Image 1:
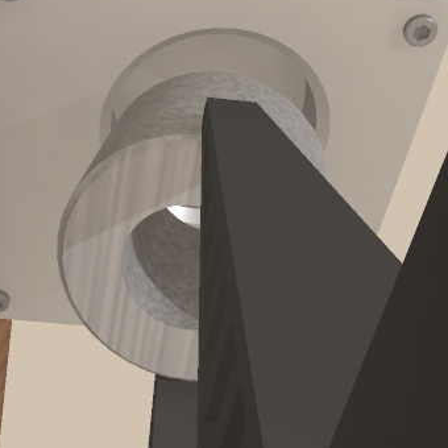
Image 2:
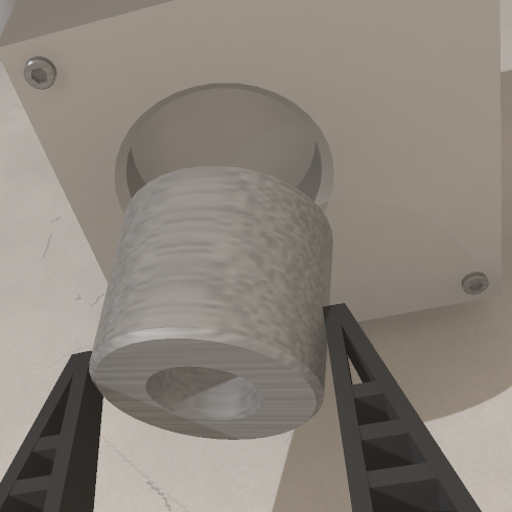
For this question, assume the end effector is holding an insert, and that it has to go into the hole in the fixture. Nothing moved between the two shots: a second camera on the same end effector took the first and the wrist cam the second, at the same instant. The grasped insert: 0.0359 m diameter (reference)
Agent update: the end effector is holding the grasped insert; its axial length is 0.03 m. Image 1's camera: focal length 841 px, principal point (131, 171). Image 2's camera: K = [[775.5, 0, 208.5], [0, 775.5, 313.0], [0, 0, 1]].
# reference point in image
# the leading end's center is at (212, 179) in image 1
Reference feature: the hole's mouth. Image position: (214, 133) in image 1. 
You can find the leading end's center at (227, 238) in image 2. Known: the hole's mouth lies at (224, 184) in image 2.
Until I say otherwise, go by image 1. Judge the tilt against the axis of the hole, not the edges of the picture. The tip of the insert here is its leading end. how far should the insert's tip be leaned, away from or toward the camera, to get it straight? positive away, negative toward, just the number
-14°

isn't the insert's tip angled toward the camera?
no

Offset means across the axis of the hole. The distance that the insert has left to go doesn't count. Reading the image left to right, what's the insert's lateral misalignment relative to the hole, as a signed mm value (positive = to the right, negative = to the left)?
-1.4 mm

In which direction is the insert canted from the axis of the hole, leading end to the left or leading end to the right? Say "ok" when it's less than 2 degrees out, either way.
right

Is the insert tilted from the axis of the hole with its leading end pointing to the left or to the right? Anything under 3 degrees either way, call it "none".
right
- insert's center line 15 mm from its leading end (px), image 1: (202, 219)
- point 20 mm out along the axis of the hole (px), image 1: (224, 202)
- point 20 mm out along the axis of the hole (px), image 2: (225, 253)
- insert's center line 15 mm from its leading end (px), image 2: (216, 311)
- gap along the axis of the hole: 14.1 mm
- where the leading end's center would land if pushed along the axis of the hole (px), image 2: (226, 190)
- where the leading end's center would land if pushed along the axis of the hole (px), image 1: (205, 133)

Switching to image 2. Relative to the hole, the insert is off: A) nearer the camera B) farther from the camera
B

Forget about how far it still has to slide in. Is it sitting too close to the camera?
No
